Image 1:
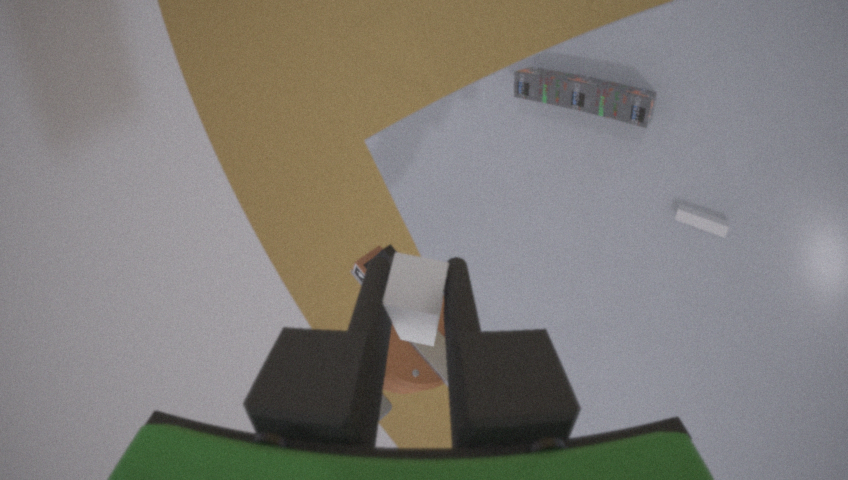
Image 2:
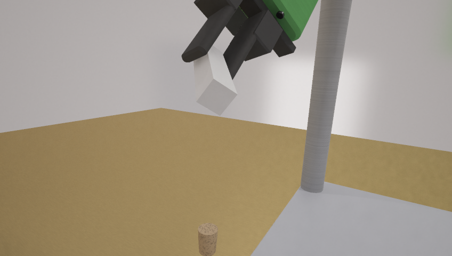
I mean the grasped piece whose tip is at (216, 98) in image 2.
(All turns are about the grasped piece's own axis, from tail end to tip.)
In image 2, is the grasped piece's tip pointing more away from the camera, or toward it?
Toward
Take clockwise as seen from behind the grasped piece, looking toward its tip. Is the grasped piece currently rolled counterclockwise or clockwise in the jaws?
Clockwise
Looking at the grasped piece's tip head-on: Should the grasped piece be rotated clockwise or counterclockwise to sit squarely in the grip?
Clockwise
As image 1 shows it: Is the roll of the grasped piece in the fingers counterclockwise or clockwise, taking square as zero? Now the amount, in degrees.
Clockwise, 12°
